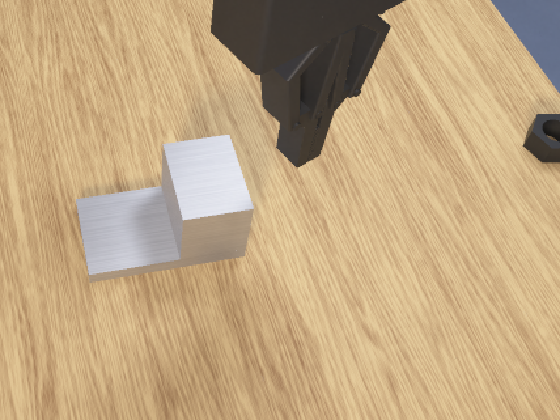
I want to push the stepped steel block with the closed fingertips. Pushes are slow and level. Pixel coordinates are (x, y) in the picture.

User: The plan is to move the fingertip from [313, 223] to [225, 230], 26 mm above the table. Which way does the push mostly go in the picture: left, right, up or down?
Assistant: left

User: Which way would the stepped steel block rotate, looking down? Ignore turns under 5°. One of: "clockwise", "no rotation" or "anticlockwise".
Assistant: clockwise
